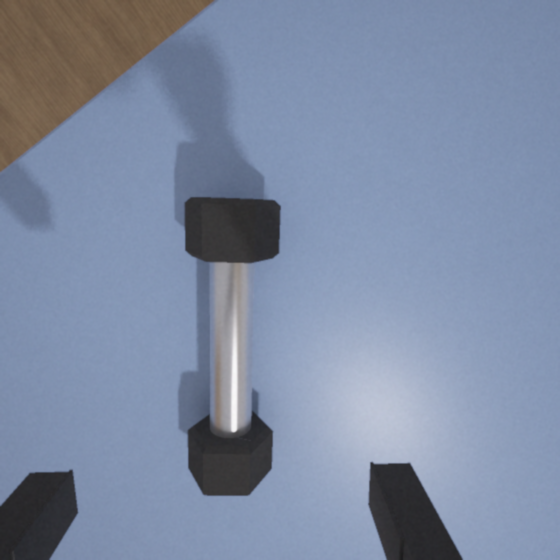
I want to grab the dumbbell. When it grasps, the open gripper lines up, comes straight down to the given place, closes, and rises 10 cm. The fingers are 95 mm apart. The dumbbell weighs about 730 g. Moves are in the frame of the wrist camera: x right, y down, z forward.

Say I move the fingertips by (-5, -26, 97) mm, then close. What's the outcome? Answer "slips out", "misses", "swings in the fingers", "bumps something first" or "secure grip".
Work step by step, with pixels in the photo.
Open fingertips: (156, 353) and (321, 350)
Their height above the table: 18 mm
Way in: clear.
The fingers overlap it by 16 mm from their tips.
Width at the pads: 23 mm
Once gripped, the pads press on it head-on.
Weight: about 730 g
Center of mass: (231, 345), 6 mm horizontally from the middle of where it's gripped
The pads can hold that.
Answer: secure grip

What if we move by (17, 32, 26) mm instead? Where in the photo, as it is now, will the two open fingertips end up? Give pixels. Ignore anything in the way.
(154, 537) and (397, 530)

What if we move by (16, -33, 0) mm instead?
(124, 388) and (416, 382)

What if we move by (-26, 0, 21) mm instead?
(35, 460) and (287, 454)

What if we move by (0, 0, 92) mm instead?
(162, 401) and (331, 397)

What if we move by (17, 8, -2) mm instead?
(126, 520) and (421, 511)

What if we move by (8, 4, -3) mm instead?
(96, 507) and (396, 499)

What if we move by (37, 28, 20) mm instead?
(204, 536) and (454, 529)

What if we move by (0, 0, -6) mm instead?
(65, 501) and (373, 493)
